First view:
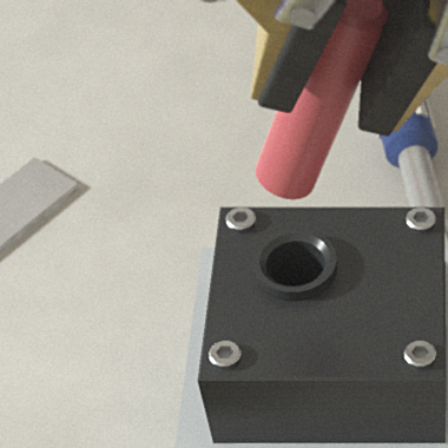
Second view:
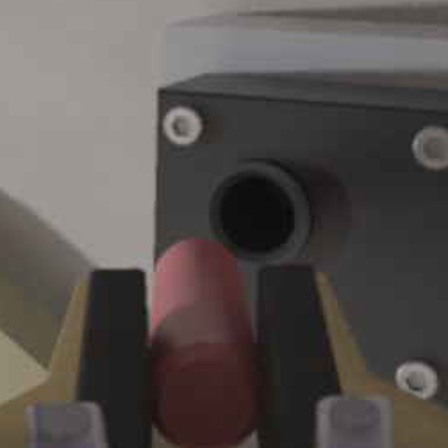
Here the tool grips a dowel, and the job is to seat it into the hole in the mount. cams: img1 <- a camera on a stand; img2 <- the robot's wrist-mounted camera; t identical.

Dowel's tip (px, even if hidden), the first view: [283, 180]
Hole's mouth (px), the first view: [294, 259]
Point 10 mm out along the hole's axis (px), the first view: [291, 229]
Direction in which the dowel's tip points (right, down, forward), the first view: [-0.36, 0.58, 0.73]
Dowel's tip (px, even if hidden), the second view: [197, 278]
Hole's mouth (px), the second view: [254, 217]
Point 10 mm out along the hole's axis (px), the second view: [235, 231]
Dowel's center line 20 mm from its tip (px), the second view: [200, 321]
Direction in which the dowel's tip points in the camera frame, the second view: [0.01, -0.22, 0.98]
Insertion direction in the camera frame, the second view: [0.36, -0.22, 0.91]
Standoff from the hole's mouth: 28 mm
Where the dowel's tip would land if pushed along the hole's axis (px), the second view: [254, 232]
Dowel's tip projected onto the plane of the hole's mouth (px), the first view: [295, 268]
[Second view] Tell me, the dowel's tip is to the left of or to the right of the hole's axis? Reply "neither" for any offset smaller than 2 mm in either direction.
neither
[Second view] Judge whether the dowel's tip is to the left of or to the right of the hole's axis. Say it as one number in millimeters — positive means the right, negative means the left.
0
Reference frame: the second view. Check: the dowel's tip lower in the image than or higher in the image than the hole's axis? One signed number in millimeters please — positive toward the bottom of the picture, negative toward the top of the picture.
+3
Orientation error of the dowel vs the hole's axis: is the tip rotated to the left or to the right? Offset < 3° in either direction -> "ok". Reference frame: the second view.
Left
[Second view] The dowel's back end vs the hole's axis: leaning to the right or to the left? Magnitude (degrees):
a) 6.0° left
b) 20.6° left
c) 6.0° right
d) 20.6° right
d
